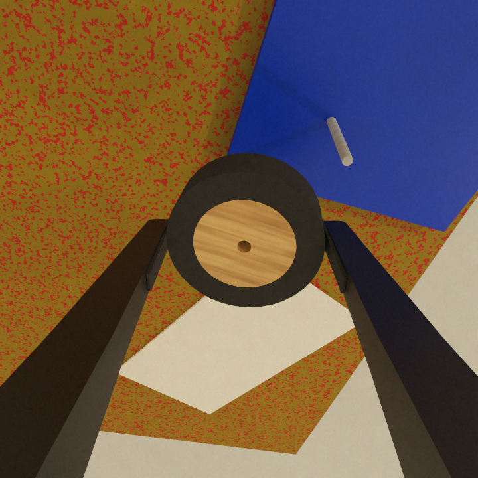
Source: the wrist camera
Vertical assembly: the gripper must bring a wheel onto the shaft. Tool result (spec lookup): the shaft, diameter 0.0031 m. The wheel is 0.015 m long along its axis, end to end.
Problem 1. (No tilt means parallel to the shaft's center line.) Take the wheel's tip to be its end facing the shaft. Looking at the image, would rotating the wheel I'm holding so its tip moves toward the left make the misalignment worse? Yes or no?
No

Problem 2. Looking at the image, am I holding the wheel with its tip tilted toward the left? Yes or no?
No

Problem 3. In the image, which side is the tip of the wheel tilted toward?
Right

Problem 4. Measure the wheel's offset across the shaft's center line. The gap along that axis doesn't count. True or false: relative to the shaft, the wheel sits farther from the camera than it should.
True

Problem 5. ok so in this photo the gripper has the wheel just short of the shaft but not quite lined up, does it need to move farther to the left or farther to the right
farther to the right

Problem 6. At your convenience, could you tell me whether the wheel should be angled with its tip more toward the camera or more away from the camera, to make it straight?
Toward
